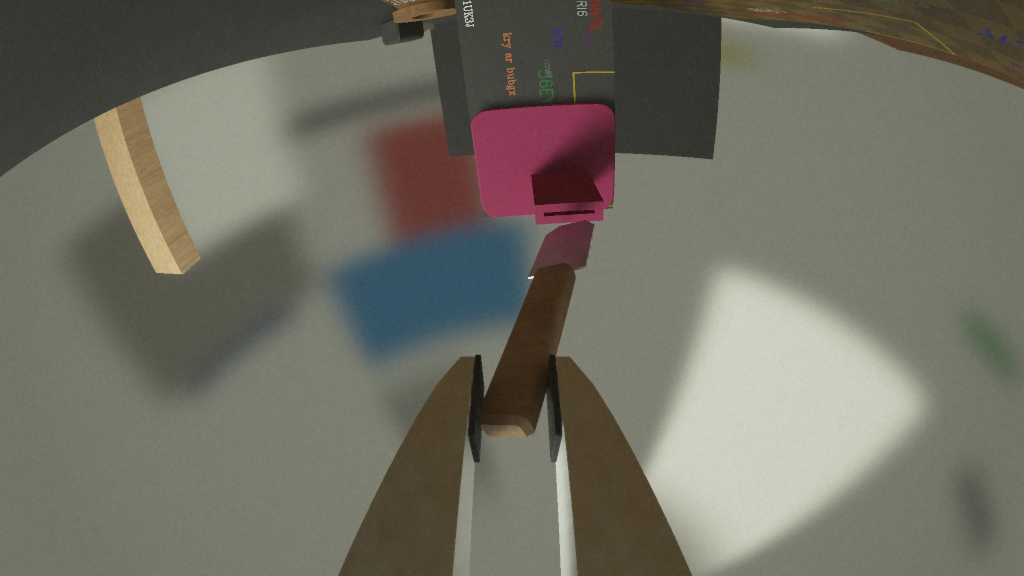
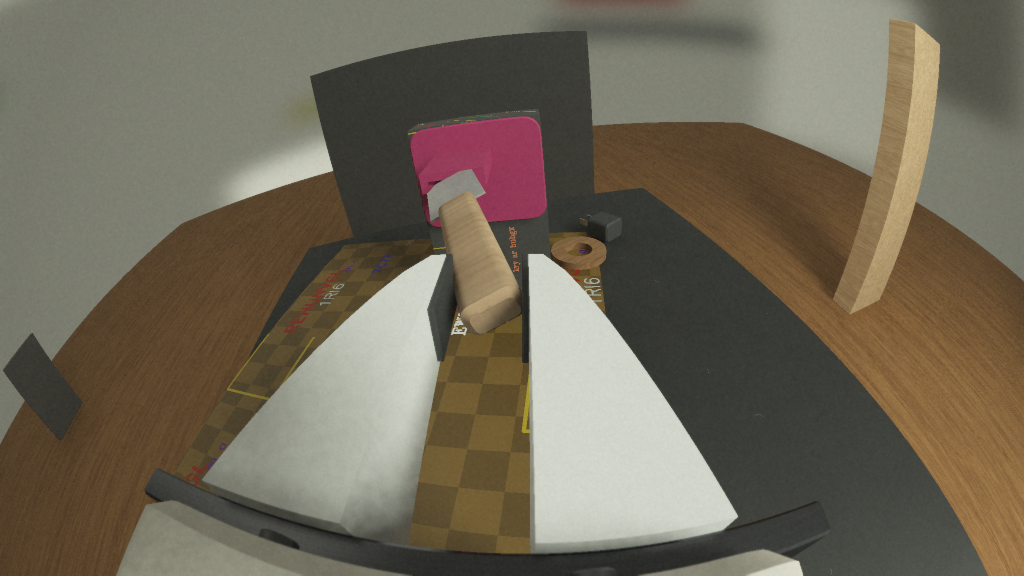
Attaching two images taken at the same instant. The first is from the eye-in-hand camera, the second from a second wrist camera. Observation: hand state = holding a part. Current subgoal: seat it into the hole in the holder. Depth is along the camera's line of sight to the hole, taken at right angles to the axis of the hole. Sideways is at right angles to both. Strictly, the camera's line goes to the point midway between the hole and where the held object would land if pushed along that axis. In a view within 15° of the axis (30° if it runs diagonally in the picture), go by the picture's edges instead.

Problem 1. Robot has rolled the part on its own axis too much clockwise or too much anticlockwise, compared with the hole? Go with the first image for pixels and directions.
anticlockwise

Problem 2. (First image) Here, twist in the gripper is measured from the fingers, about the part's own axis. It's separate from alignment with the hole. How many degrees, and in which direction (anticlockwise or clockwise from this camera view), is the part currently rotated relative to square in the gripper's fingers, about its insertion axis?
23°, anticlockwise

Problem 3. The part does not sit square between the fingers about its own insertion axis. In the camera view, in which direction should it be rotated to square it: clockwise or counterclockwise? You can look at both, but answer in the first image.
Clockwise

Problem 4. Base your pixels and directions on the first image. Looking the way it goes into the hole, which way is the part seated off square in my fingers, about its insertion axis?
Counterclockwise

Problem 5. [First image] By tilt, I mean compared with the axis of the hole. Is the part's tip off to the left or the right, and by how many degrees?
The right, 15°

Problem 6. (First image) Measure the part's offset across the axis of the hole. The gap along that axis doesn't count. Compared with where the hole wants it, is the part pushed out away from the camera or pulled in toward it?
Pushed out

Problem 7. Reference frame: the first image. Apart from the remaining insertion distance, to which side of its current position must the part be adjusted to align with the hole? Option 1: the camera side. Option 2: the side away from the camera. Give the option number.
1

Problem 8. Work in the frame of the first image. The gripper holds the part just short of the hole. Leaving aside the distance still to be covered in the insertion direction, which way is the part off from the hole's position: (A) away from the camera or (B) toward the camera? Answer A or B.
A
